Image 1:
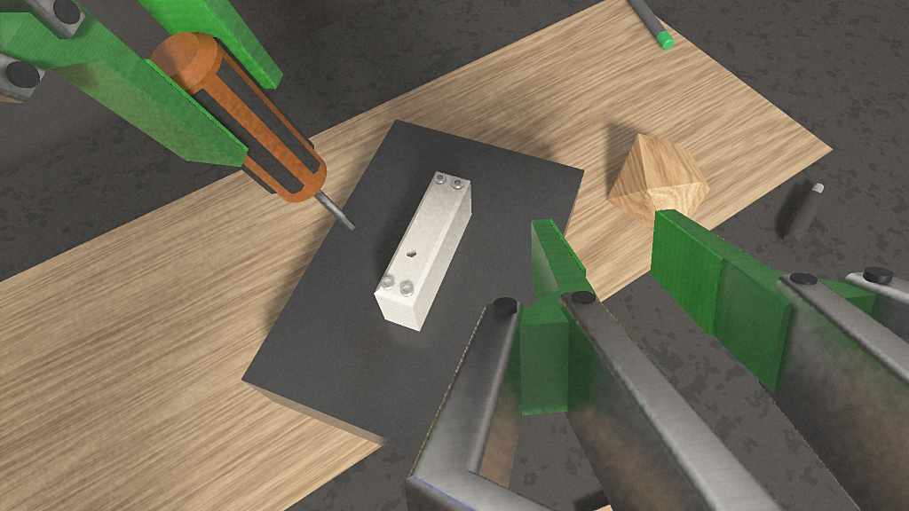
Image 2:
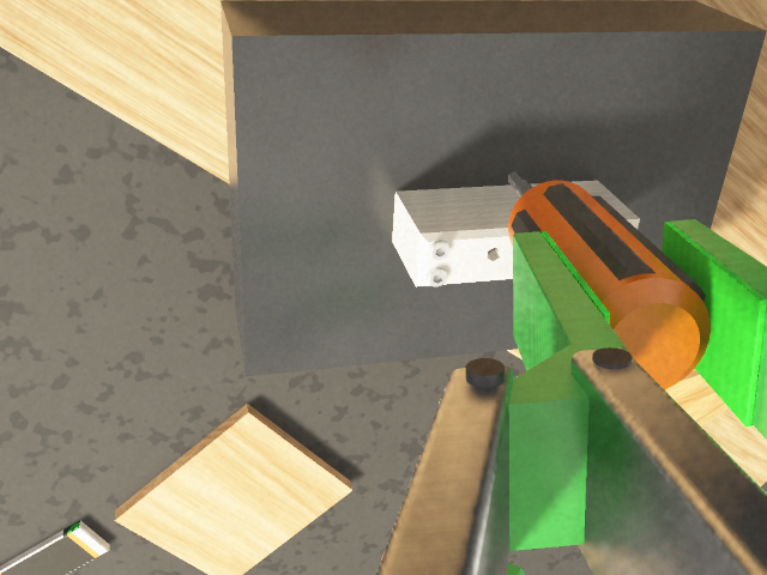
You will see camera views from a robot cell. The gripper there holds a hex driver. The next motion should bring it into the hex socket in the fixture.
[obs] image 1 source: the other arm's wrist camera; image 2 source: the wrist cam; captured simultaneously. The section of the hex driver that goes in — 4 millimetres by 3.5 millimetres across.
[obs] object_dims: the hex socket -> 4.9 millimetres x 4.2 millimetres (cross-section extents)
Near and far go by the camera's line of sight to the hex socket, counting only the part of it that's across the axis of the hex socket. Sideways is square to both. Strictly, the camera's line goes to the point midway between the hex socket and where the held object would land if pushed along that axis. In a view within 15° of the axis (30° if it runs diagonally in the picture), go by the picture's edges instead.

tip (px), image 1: x=351, y=226
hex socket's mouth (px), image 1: x=411, y=252
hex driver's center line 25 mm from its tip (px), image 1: x=324, y=200
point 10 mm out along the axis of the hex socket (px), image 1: x=408, y=241
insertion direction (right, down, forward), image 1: [0.02, 0.49, 0.87]
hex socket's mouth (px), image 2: x=494, y=254
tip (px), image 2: x=514, y=177
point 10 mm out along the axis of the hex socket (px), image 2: x=506, y=270
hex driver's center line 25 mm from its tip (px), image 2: x=535, y=203
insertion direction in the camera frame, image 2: [-0.23, -0.51, 0.83]
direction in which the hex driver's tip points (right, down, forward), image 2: [-0.06, -0.38, 0.92]
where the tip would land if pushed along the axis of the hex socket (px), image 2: x=505, y=167
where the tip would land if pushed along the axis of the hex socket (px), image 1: x=355, y=235

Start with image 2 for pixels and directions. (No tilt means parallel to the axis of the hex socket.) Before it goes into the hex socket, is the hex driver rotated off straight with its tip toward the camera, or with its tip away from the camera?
It's rotated with its tip away from the camera.

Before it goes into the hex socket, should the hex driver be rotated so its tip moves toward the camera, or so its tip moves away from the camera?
It should be rotated so its tip moves toward the camera.

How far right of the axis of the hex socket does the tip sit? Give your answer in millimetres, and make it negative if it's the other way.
18

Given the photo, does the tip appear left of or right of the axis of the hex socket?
right

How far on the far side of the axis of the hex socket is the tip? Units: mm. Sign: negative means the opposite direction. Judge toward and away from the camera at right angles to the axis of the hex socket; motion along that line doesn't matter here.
-21

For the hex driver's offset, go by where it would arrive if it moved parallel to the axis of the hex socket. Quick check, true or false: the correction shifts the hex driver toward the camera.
False

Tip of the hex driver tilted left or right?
Right

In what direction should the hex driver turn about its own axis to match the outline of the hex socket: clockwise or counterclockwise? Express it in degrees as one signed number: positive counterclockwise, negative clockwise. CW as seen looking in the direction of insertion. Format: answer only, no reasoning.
-5

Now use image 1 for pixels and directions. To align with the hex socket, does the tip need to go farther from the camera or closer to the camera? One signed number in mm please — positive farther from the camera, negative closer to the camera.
-18

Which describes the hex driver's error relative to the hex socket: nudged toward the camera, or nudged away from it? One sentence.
It's nudged away from the camera.
